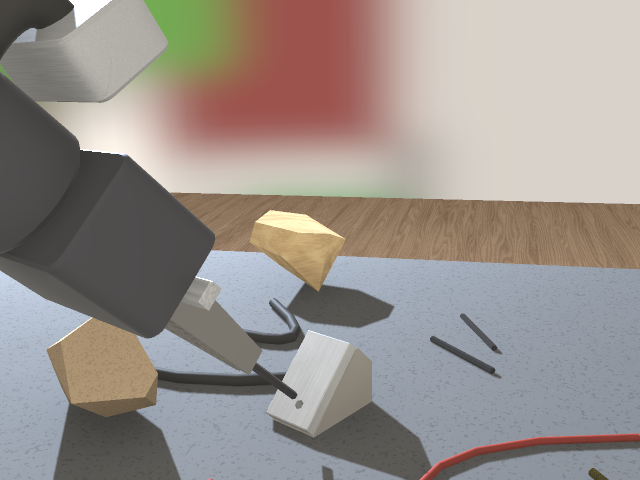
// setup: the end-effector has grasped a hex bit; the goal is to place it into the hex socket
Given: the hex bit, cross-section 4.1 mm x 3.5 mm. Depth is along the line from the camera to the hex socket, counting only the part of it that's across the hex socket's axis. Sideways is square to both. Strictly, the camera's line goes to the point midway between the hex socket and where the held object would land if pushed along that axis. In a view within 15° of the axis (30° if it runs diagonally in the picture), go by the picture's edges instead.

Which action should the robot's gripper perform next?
Move the hex bit 1.9 mm down in the image. Then slide it straight in.
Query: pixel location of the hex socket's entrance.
(299, 404)
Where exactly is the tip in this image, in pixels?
(294, 395)
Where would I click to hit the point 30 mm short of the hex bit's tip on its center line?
(259, 370)
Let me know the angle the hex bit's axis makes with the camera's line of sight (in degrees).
41 degrees
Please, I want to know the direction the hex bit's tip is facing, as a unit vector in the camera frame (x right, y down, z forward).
[0.50, 0.54, 0.68]
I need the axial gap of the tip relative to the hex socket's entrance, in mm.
7.3 mm
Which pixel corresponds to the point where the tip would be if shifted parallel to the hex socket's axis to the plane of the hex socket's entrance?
(301, 401)
